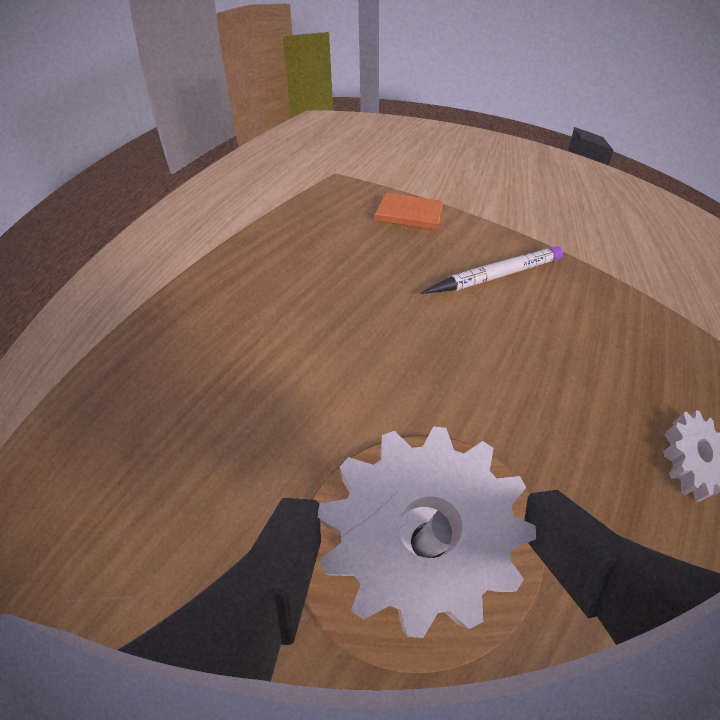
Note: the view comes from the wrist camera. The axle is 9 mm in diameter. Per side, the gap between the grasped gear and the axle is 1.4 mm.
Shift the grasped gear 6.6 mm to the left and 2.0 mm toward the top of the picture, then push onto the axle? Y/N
No. That move goes the wrong way. Shift the grasped gear 6.6 mm to the right and 2.0 mm toward the top of the picture. Then guide it straight on.
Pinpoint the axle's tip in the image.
[451, 524]
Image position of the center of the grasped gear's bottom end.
[423, 533]
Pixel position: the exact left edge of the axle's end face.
[431, 526]
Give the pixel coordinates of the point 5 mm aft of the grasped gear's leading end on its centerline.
[427, 530]
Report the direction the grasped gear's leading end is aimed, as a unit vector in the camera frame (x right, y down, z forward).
[0.02, 0.62, 0.78]
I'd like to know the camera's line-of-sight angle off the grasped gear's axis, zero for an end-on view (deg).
11.8
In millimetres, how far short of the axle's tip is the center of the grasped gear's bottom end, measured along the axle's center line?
2.9 mm
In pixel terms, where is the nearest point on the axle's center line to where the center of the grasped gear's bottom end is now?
[454, 522]
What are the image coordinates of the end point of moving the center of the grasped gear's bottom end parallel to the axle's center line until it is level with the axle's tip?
[421, 535]
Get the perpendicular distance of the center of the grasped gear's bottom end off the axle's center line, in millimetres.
6.9
